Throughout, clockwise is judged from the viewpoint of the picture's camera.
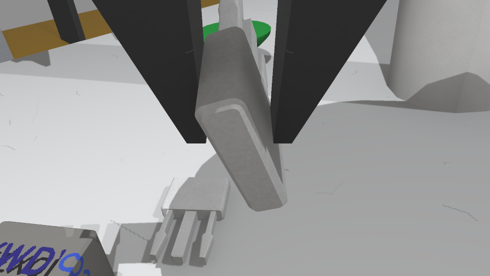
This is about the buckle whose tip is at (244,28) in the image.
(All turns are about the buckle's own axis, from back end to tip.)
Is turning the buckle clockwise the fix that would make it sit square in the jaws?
yes
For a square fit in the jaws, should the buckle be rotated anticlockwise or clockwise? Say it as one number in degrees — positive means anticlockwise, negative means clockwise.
-19
